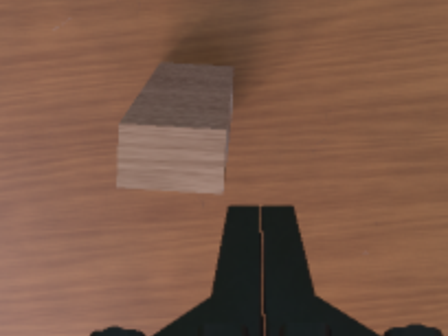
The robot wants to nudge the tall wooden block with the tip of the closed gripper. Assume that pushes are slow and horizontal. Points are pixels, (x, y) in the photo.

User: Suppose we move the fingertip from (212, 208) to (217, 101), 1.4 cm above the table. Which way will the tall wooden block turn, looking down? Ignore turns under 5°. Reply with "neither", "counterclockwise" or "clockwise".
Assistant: counterclockwise
